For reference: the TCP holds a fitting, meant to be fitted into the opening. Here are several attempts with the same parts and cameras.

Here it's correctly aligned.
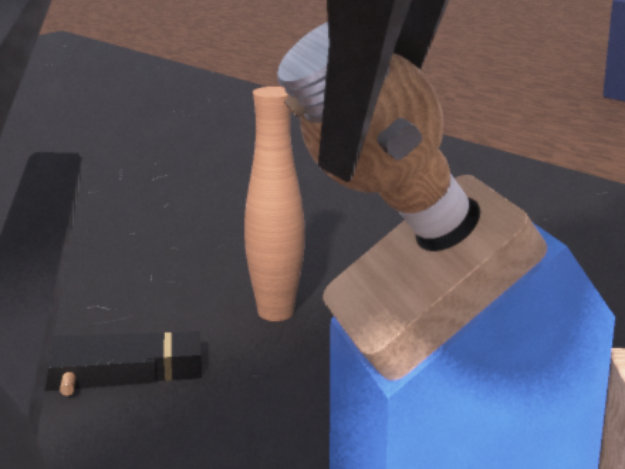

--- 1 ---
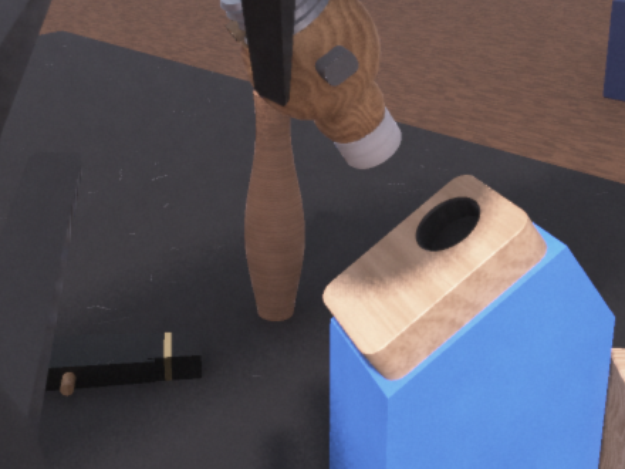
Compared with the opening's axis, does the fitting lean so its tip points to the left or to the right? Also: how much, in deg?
3.2° left
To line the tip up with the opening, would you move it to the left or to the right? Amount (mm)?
3.9 mm right
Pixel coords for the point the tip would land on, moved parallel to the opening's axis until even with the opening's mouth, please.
(419,207)
